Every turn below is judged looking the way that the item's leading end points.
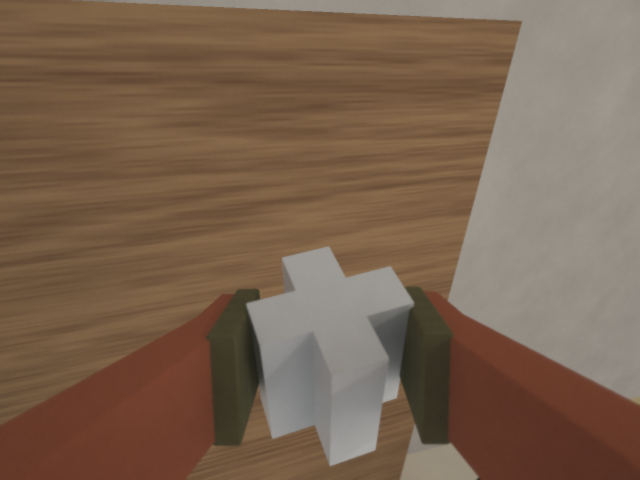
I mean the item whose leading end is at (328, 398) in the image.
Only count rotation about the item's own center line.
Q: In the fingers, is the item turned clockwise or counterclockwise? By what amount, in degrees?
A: 19.4° counterclockwise
